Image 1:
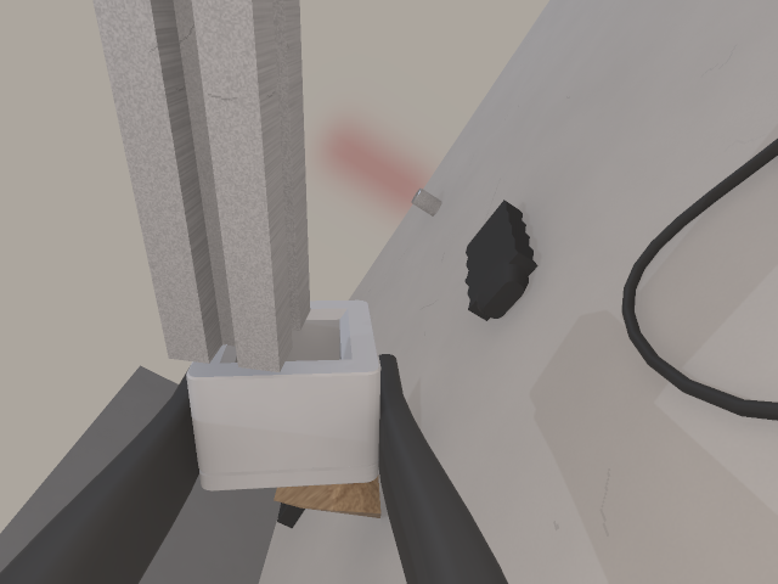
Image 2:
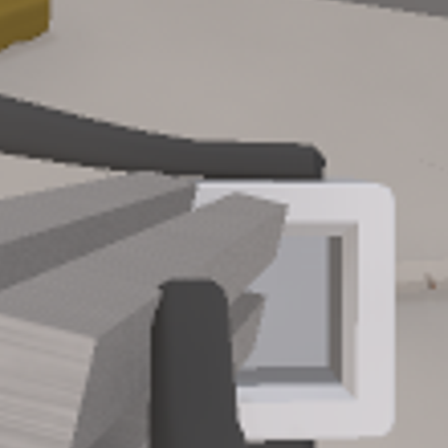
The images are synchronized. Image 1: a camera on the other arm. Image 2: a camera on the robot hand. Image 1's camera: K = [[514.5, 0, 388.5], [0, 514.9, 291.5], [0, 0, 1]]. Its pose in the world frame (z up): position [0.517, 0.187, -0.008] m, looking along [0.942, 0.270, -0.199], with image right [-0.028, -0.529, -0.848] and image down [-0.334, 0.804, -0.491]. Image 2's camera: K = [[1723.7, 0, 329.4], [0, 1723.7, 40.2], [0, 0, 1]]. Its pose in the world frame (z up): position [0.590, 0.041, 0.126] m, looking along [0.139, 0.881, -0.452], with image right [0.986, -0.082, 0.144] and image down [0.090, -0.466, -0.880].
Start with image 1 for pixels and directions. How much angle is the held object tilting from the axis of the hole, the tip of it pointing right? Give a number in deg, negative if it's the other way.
1
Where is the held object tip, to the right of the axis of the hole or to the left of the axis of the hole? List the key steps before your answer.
Tip at (245, 332), hole at (291, 332)
Gap along the axis ≈ 4.9 mm
Pushed straight in, it lands at (247, 355)
Its miss has a component of 45.5 px left
Scale that way ≈ 5.07 px/mm
Offset = 45.5 / 5.07 = 9.0 mm
Answer: Left
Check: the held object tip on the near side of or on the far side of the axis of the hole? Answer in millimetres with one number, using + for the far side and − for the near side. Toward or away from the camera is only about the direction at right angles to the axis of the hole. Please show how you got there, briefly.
Tip at (245, 332), hole at (291, 332)
Gap along the axis ≈ 4.9 mm
Pushed straight in, it lands at (247, 355)
Its miss has a component of 19.3 px to the near side
Scale that way ≈ 2.24 px/mm
Offset = 19.3 / 2.24 = 8.6 mm
Answer: -8.6
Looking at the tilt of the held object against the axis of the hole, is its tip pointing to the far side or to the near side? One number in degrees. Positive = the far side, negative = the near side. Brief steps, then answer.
If it were straight, the held object would be seen about 64° from end-on
It's seen about 56° from end-on
Its rear end leans 64 - 56 = 8° to the near side, so its tip points to the far side
Answer: 8
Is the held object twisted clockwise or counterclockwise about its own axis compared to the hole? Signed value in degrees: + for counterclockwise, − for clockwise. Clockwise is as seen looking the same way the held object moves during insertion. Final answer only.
-13
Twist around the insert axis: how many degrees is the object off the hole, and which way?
13°, clockwise
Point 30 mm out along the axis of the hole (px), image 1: (284, 190)
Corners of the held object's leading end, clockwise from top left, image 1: (216, 299), (310, 310), (279, 372), (168, 358)
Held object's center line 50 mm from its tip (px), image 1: (211, 40)
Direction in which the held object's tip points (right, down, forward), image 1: [-0.05, 0.86, 0.51]
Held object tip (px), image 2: (199, 259)
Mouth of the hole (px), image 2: (268, 312)
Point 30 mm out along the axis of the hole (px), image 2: (286, 339)
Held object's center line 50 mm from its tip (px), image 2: (140, 298)
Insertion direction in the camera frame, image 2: [-0.11, 0.05, 0.99]
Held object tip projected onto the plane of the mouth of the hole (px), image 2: (198, 256)
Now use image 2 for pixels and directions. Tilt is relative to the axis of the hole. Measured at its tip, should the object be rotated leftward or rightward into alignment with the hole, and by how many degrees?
Leftward, 9°
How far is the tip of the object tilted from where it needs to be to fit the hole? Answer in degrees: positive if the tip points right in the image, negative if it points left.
+9°
